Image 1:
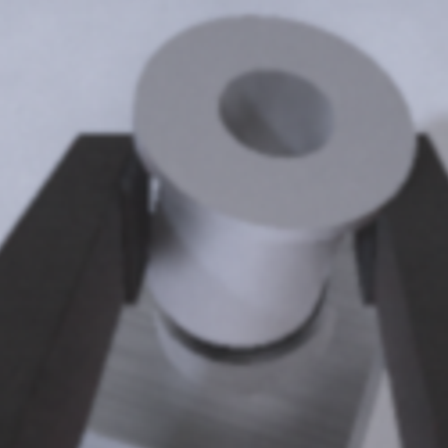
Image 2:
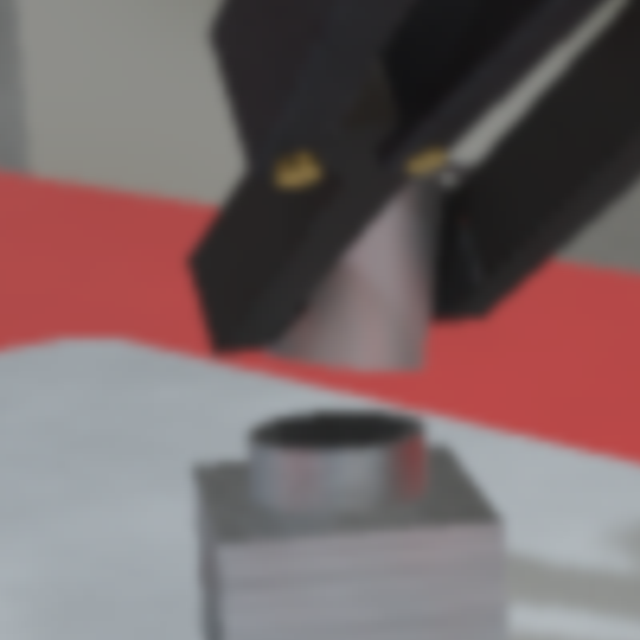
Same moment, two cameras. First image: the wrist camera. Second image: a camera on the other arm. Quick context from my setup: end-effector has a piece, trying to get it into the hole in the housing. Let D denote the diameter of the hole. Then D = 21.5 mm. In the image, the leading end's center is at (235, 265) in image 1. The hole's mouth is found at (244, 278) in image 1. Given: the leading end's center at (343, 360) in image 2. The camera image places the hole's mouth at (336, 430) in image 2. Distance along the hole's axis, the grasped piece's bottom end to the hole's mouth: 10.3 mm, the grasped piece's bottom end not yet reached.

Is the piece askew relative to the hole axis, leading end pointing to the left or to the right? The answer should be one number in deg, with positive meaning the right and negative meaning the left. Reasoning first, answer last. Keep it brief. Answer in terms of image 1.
Leading end at (235, 265)
20 mm back along its center line: (264, 158)
If it were straight, that would be at (228, 162)
The difference has a component of 36.4 px to the right
At about 9.57 px/mm, that's 36.4 / 9.57 = 3.8 mm
Its top leans asin(3.8 / 20) = 11° that way, so its leading end points to the left
Answer: -11

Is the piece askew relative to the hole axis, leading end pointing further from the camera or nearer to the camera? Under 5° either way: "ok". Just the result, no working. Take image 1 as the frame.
ok

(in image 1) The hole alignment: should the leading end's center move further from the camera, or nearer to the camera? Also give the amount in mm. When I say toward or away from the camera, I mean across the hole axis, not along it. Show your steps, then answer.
Image 1: leading end at (235, 265), hole at (244, 278)
Image 2: leading end at (343, 360), hole at (336, 430)
Let g be the gap along the axis, d the offset away from image 1's camera, and s the offset to the right in image 1
s ≈ -1.0 mm
In image 1 it looks 1.6 mm out along the axis: 0.52 g + 0.86 d + 0.01 s = 1.6
In image 2 it looks 9.0 mm out along the axis: 0.97 g + 0.21 d + 0.12 s = 9.0
Solving: g = 10.4 mm, d = -4.4 mm
Answer: 4.4 mm further
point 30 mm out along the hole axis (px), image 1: (236, 131)
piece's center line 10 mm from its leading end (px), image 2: (351, 284)
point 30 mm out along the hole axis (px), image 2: (326, 206)
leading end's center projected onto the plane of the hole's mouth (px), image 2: (346, 437)
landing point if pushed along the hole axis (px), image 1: (237, 309)

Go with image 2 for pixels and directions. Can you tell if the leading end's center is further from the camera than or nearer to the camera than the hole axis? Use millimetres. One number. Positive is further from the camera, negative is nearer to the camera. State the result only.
-4.3
